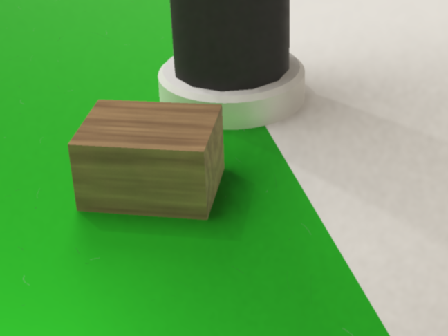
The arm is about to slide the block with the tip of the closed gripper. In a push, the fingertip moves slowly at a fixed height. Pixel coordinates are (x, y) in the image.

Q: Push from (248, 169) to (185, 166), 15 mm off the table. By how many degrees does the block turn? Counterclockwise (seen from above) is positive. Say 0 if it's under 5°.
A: 0
